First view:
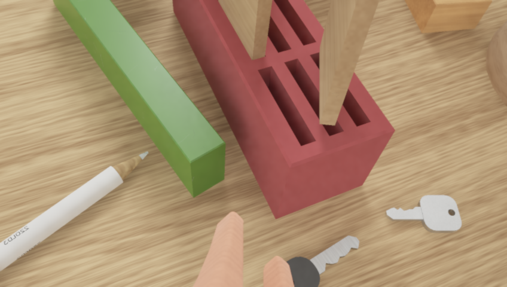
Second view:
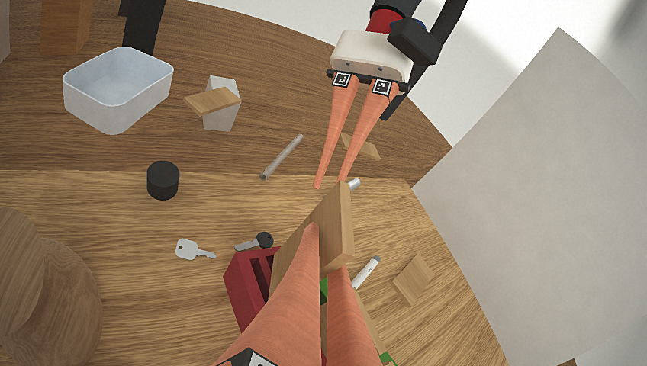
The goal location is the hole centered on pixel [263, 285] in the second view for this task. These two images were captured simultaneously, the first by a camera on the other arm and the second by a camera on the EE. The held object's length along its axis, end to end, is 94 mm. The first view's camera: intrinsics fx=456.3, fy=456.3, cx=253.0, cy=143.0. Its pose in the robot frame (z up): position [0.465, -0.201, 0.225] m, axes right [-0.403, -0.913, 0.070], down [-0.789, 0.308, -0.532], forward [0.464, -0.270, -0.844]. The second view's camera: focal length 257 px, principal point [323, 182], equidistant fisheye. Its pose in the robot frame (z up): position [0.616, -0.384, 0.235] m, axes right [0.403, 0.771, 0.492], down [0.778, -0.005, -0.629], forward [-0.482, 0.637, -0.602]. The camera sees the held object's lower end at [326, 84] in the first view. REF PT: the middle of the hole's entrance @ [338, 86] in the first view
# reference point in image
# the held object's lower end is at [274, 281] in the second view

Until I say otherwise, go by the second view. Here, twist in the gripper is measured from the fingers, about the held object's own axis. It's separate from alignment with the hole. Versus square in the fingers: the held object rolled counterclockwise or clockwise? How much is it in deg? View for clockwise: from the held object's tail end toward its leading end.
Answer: 22° counterclockwise
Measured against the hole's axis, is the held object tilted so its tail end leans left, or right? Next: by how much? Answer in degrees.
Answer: 1° right
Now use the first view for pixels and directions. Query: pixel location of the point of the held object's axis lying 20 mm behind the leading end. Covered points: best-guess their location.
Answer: [335, 54]
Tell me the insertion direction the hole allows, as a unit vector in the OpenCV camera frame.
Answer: [-0.07, 0.53, 0.84]
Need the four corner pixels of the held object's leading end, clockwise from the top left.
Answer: [319, 48], [333, 49], [334, 125], [319, 124]
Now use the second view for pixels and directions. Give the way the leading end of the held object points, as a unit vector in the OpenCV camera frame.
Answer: [-0.51, 0.62, 0.60]
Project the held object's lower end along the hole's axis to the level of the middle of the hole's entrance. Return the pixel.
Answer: [272, 283]
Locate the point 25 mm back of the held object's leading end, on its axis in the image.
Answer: [288, 269]
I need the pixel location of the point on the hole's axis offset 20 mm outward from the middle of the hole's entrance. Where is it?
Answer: [272, 276]
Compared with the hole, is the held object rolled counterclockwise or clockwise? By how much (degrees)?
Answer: 28° clockwise
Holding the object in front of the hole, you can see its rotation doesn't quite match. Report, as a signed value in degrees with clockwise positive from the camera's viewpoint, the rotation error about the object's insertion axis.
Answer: +28 degrees
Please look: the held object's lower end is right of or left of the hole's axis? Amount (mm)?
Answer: 7.0 mm right
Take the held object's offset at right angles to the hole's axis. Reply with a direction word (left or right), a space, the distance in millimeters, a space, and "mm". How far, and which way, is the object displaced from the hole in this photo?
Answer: right 7.0 mm
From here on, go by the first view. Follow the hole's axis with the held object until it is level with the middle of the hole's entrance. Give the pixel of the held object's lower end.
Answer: [324, 91]
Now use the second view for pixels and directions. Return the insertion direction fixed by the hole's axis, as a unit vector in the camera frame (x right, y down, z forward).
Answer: [-0.49, 0.63, 0.60]
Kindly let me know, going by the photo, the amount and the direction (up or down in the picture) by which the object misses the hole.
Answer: Up, 3.7 mm
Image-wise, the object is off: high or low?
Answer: High
